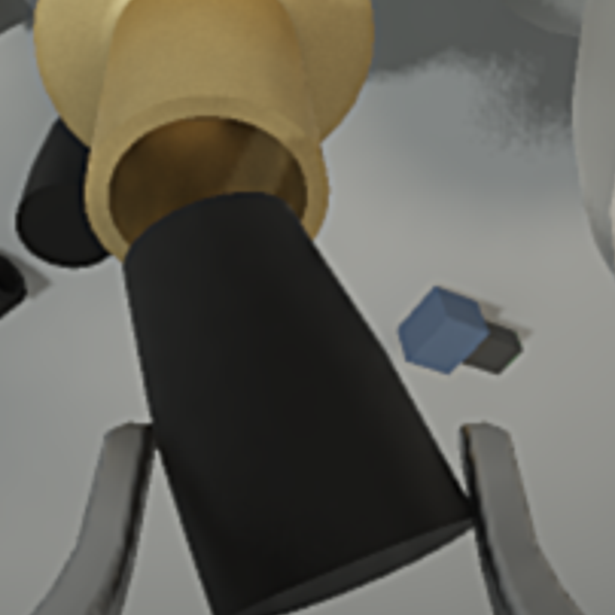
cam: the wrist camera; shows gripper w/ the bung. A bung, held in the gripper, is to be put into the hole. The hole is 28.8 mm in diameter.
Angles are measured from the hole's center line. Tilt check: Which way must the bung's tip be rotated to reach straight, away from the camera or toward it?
The tip must be rotated 20° away from the camera.
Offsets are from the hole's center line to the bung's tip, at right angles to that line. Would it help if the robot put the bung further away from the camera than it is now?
Yes
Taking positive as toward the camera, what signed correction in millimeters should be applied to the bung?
-4 mm
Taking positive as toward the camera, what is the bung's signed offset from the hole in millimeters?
+4 mm
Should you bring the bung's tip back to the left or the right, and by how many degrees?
The right, 17°
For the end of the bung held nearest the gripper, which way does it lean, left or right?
right
